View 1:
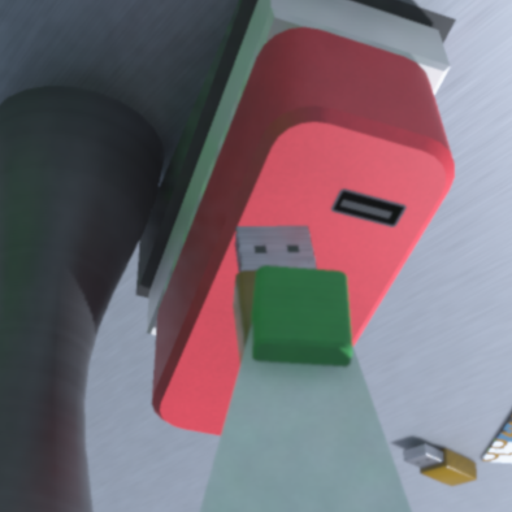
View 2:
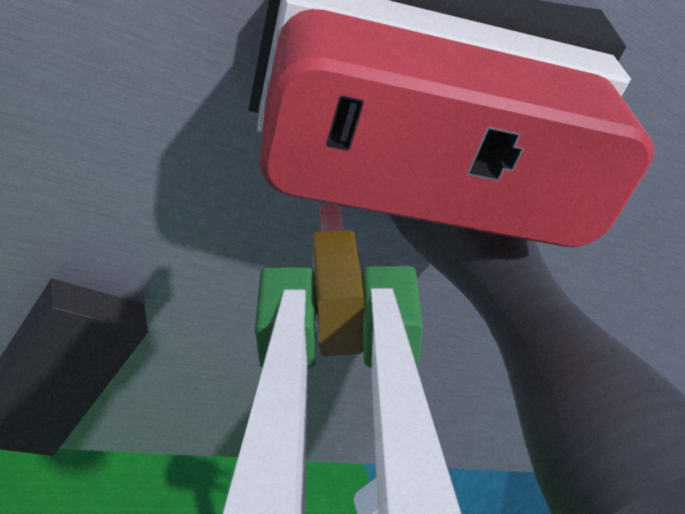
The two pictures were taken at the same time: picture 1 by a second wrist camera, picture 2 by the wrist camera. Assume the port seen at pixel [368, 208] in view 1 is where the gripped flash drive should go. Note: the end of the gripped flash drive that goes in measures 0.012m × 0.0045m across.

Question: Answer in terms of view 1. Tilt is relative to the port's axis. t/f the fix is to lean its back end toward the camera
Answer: true
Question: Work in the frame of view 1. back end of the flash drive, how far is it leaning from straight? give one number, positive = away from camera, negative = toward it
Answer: +3°
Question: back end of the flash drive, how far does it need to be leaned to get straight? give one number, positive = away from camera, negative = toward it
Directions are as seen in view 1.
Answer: -3°
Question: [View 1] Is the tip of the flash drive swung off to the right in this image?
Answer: No.
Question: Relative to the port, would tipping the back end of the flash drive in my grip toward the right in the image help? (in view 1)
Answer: No
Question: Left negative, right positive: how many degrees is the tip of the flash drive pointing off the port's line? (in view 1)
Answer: -4°
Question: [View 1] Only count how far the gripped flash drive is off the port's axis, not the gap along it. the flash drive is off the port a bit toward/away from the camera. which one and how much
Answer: toward, 7.9 mm
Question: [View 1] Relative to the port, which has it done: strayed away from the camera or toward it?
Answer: toward
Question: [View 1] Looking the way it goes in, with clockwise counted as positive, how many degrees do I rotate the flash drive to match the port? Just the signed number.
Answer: +15
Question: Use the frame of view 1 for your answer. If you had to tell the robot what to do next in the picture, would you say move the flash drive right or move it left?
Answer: I'd say move it right.
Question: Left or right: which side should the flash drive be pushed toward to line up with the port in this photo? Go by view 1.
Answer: right
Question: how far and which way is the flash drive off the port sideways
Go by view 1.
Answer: 17.2 mm left
